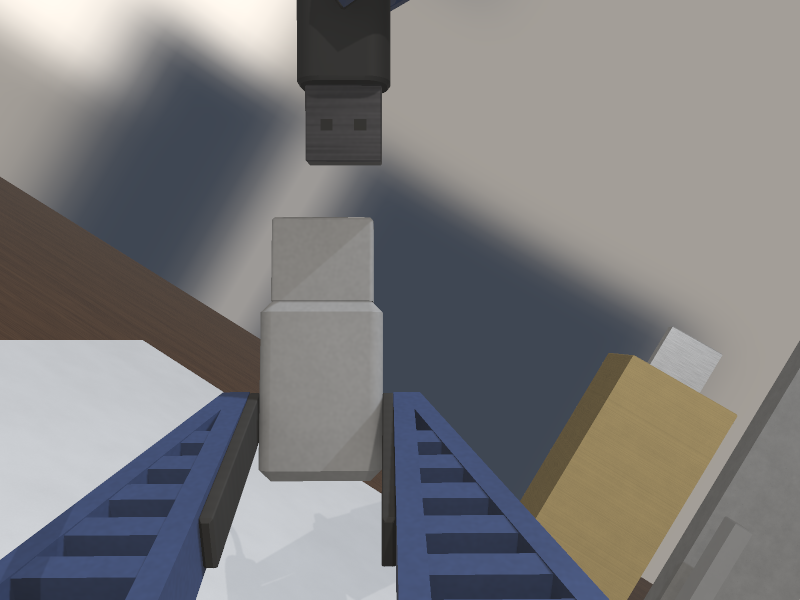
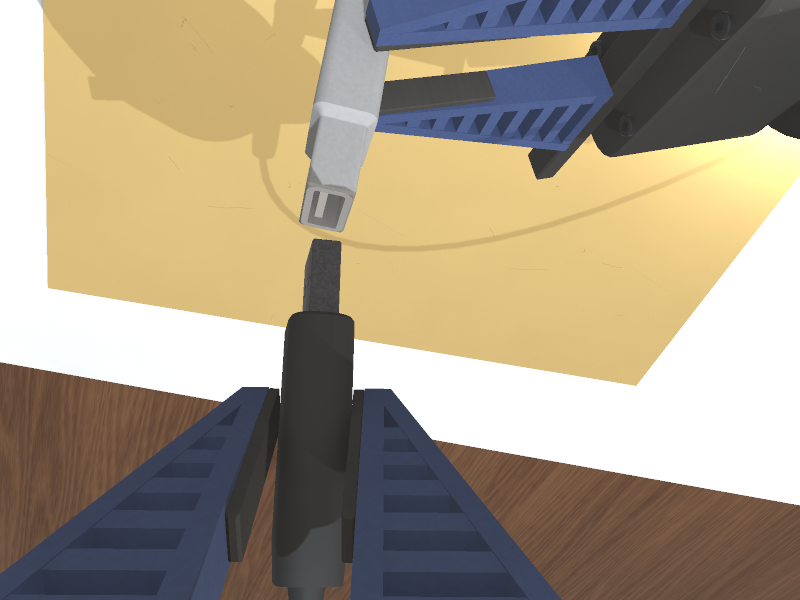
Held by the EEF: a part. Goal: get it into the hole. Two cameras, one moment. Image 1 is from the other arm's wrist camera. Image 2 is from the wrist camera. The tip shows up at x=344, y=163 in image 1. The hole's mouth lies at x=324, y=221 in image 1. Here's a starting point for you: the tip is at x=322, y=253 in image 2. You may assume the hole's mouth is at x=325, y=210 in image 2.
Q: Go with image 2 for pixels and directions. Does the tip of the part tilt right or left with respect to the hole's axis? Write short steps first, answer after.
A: Tip at x=322, y=253
30 mm back along its center line: x=313, y=440
If it were straight, that would be at x=287, y=438
The difference has a component of 26.0 px right
At about 6.81 px/mm, that's 26.0 / 6.81 = 3.8 mm
Its rear end leans asin(3.8 / 30) = 7° that way, so its tip points left
So: left
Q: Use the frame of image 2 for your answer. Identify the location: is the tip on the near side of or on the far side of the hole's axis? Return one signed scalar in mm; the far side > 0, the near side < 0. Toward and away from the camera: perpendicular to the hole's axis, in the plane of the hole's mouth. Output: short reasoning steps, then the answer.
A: Image 2: tip at x=322, y=253, hole at x=325, y=210
Image 1: tip at x=344, y=163, hole at x=324, y=221
Let g be the gap along the axis, d the offset away from image 2's camera, and s the offset to the right in image 2
s ≈ 0.8 mm
In image 2 it looks 6.9 mm out along the axis: 0.89 g + 0.45 d = 6.9
In image 1 it looks 3.1 mm across the axis (right is positive): -1.0 d - 0.05 s = 3.1
Solving: g = 9.3 mm, d = -3.1 mm
So: -3.1
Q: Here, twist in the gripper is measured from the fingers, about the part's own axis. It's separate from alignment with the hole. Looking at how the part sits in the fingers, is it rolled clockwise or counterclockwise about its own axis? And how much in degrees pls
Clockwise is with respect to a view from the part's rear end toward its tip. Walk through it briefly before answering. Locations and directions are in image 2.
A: Across its tip, its midline runs from x=308, y=252 to x=336, y=255
Square in the fingers, that would run from x=308, y=253 to x=336, y=253
So it's rolled about 12° clockwise
So: clockwise, 12°
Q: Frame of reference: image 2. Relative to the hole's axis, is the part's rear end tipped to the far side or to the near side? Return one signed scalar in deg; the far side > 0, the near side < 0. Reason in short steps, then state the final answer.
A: If it were straight, the part would be seen about 67° from end-on
It's seen about 68° from end-on
Its rear end leans 68 - 67 = 1° to the far side, so its tip points to the near side
So: 1
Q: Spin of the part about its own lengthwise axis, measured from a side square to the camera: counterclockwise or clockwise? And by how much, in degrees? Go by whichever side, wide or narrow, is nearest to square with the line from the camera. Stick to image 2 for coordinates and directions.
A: clockwise, 6°
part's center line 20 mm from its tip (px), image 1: x=344, y=36
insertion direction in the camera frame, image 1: [0.00, 1.00, -0.08]
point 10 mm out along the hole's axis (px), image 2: x=315, y=263
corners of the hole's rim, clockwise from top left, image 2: x=314, y=189, x=345, y=197, x=335, y=228, x=307, y=222
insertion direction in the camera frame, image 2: [0.13, -0.93, 0.35]
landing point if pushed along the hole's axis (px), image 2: x=332, y=203
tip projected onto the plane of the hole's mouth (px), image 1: x=344, y=220
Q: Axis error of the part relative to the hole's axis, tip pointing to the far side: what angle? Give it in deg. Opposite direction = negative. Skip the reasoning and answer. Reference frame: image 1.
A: 7
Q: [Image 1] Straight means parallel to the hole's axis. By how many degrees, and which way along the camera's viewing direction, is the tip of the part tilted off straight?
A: 7° away from the camera
